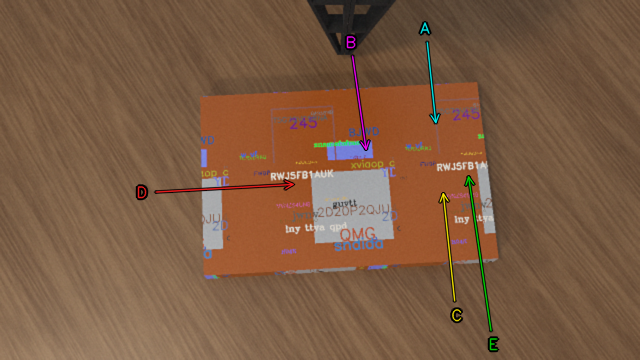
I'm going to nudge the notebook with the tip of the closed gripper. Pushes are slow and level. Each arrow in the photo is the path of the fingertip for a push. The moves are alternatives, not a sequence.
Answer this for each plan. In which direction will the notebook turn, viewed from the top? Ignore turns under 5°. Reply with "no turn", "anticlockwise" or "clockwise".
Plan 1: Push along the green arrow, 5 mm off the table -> anticlockwise
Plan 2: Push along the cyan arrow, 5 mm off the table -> clockwise
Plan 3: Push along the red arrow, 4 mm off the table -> no turn
